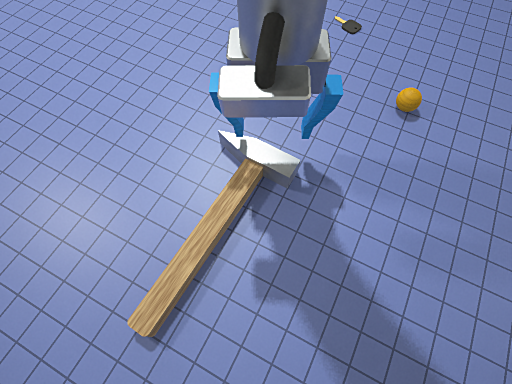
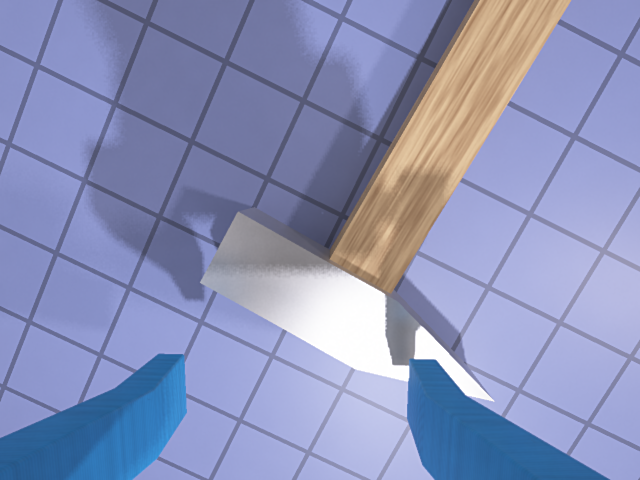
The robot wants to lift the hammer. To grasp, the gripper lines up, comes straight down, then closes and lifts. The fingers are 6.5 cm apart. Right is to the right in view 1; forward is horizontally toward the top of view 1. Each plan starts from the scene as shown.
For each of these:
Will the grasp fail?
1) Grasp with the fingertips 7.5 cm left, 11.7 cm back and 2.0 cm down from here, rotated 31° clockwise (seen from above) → Yes
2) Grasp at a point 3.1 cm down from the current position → Yes
